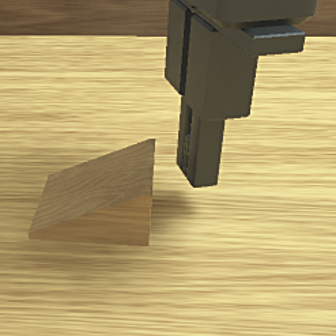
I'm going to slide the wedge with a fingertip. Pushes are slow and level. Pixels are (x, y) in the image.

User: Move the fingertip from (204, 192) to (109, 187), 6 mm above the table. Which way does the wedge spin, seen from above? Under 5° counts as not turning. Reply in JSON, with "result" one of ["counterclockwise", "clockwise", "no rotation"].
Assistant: {"result": "counterclockwise"}
